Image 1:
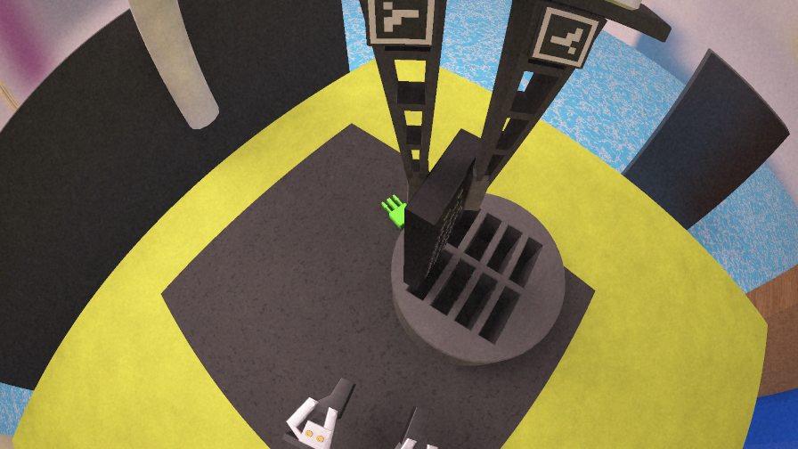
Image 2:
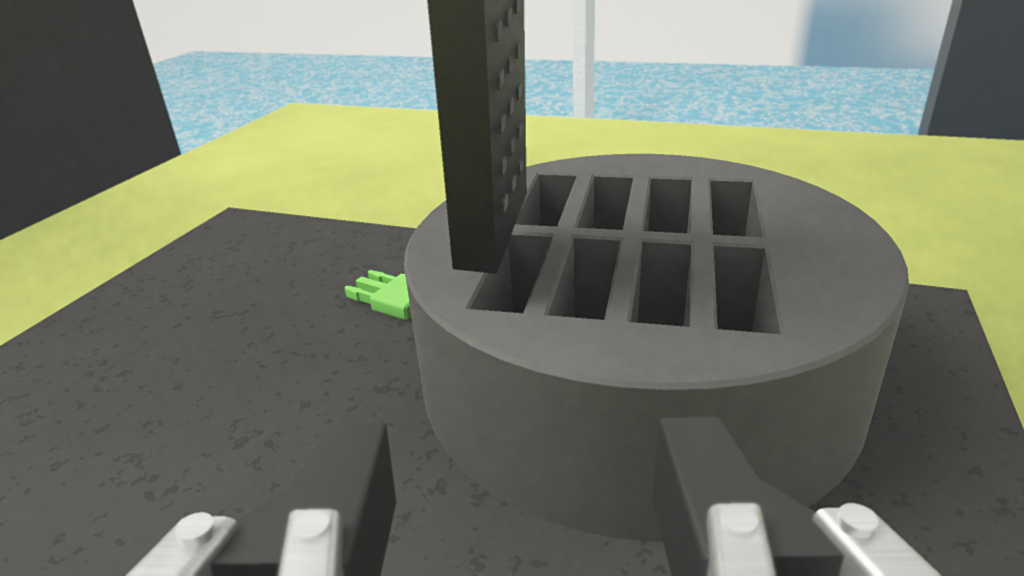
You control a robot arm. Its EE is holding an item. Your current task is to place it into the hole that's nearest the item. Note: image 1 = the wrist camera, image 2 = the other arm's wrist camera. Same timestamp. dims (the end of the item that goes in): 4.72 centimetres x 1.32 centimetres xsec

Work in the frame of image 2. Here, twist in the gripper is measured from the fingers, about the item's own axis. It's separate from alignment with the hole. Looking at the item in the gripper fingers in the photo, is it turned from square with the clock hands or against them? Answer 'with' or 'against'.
with
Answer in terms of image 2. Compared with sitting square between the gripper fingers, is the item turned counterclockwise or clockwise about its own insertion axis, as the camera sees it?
Clockwise
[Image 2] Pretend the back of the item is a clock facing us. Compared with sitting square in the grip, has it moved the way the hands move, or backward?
It has moved the way the hands move, 31°.
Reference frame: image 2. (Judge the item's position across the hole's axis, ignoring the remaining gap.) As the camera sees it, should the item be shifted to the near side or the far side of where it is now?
the near side
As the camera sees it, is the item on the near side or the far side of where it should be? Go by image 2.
the far side
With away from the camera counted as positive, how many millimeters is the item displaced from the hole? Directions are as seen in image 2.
1.5 mm
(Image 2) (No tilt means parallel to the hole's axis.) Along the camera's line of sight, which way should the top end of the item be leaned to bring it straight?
Away from the camera
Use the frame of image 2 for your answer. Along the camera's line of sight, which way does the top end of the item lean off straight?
Toward the camera
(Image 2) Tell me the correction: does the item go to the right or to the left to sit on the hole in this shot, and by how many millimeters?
To the right, 6.2 millimeters
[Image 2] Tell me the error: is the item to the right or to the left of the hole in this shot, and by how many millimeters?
To the left, 6.2 millimeters
